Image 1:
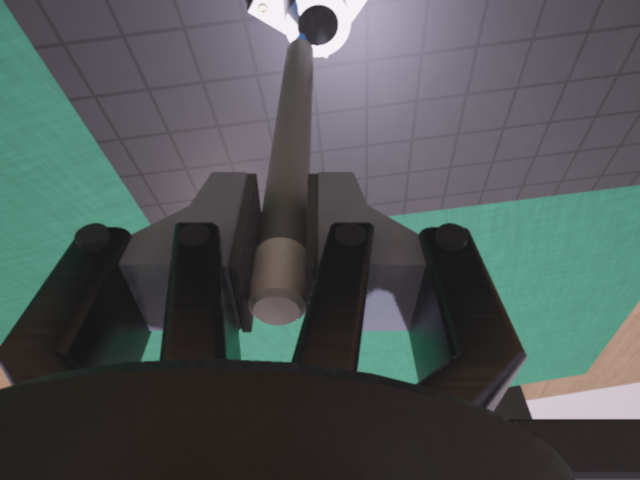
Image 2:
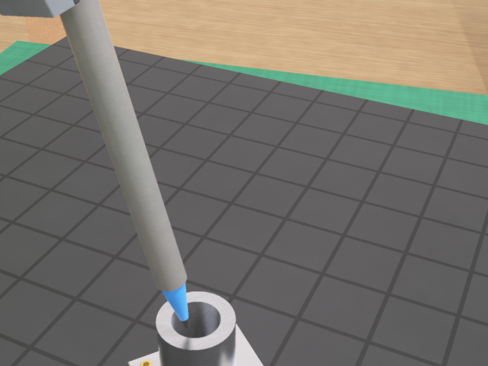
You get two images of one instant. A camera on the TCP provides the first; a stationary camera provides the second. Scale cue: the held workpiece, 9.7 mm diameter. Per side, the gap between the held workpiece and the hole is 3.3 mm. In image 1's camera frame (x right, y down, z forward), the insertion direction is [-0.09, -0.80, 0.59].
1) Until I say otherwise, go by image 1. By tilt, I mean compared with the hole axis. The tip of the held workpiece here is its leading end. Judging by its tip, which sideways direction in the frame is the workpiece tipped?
Right

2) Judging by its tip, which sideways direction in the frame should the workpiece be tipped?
Left

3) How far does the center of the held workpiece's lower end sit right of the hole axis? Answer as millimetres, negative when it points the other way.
-7

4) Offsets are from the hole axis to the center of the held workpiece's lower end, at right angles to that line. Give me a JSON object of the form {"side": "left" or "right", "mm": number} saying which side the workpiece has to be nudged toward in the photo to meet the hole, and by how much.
{"side": "right", "mm": 7}

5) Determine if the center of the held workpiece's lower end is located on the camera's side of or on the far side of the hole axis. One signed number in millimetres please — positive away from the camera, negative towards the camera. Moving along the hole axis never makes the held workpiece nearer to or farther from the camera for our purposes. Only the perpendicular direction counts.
0

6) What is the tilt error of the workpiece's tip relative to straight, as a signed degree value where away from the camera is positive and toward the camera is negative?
+10°
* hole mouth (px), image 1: [318, 25]
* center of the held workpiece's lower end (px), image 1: [302, 32]
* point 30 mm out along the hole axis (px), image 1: [325, 68]
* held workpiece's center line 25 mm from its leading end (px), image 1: [299, 56]
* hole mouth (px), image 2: [195, 319]
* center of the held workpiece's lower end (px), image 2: [187, 329]
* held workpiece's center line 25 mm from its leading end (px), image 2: [168, 271]
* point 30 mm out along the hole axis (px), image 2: [192, 248]
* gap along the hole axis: 2 mm
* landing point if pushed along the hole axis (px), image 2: [188, 333]
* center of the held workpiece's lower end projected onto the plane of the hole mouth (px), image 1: [301, 30]

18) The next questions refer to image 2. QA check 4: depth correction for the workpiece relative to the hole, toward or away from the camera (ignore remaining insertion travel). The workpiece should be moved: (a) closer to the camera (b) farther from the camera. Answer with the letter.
b

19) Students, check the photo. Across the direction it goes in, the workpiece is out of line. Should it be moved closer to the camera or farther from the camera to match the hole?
Farther

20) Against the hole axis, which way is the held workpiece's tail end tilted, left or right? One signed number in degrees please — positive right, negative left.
-11
